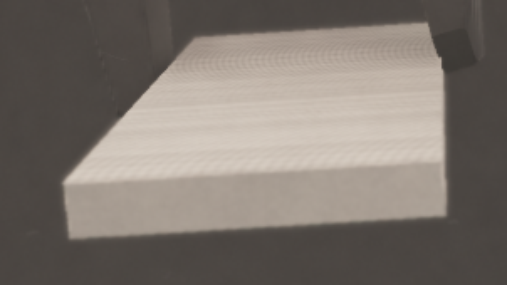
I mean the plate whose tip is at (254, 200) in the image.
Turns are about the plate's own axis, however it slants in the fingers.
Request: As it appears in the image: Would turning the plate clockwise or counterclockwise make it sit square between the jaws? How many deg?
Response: Counterclockwise, 13 degrees
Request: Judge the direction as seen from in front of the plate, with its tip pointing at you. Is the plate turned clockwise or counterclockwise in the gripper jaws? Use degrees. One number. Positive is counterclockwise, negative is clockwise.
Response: -13
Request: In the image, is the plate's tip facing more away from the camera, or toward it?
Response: Toward
